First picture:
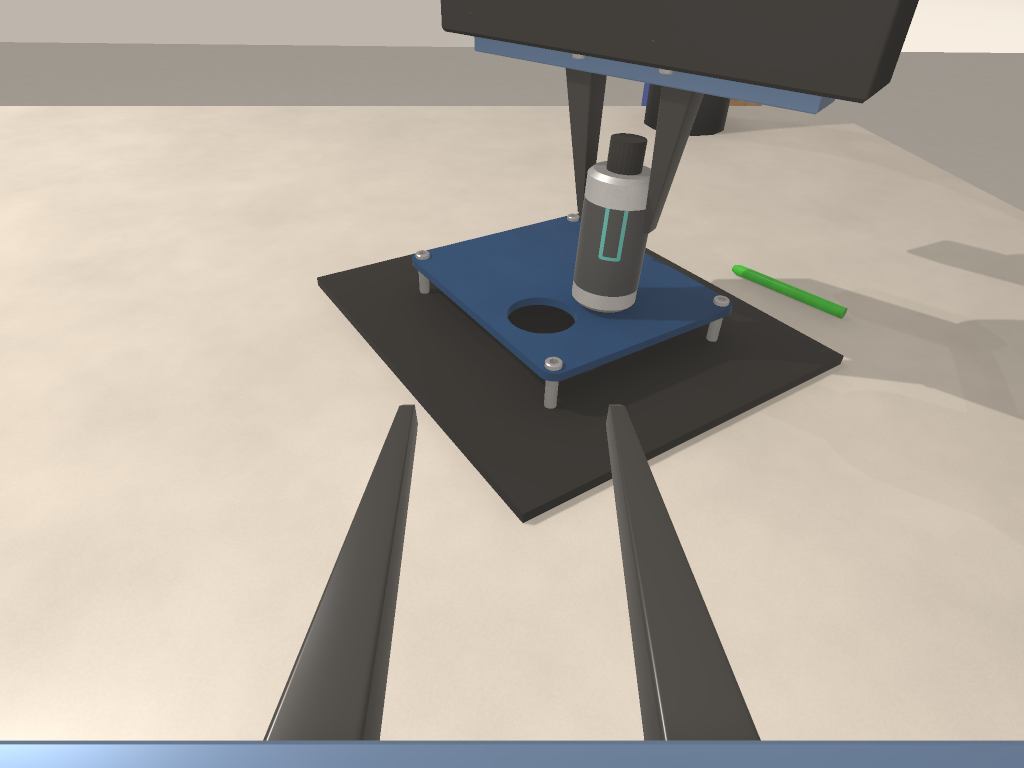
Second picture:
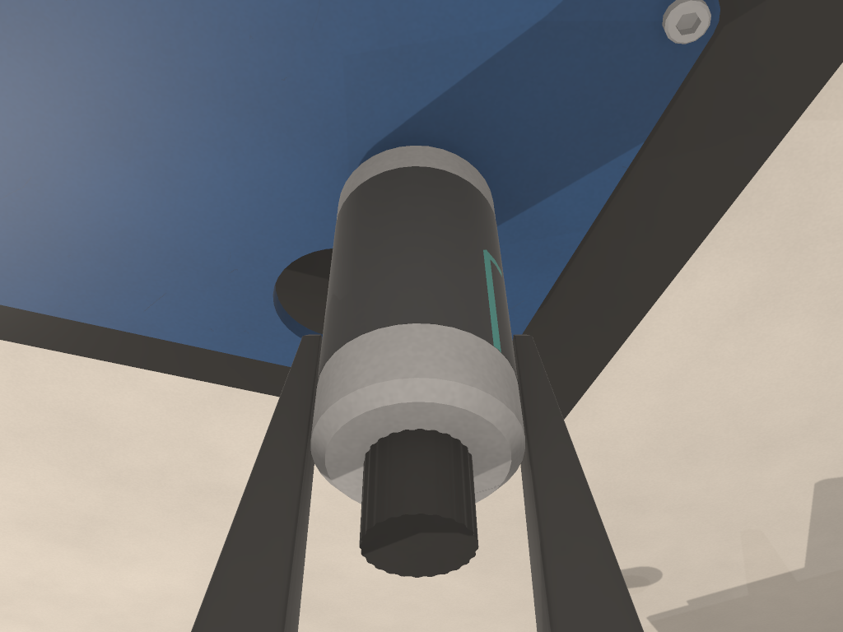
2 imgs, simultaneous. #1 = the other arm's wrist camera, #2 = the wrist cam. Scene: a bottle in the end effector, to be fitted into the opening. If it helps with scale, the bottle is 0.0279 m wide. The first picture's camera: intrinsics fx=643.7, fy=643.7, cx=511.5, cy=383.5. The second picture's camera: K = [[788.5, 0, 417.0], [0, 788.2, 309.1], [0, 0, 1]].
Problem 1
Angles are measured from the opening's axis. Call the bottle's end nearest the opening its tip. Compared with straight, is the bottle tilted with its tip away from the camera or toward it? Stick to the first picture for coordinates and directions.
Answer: It's tilted with its tip toward the camera.
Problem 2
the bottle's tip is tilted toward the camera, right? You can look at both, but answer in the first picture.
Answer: yes
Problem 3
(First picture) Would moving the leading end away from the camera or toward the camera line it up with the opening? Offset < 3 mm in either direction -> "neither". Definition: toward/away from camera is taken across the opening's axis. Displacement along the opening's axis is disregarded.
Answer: toward
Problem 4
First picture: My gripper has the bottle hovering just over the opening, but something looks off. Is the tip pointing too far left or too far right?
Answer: Too far left.
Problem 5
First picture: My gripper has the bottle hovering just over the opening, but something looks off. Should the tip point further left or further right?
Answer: Further right.
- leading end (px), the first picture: (602, 299)
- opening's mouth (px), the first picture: (541, 314)
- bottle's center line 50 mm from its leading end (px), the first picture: (621, 187)
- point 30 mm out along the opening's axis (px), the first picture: (546, 250)
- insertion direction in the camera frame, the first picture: [-0.03, 0.80, 0.60]
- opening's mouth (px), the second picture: (345, 303)
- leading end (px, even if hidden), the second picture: (415, 207)
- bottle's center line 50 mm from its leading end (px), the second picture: (417, 421)
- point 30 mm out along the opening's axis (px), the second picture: (335, 420)
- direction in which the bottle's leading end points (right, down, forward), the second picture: [-0.01, -0.67, 0.74]
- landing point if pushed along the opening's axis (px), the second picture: (415, 201)
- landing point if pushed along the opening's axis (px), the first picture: (602, 302)
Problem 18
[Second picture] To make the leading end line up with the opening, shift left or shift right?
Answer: left
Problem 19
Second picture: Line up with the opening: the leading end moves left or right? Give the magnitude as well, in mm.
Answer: left, 12.5 mm
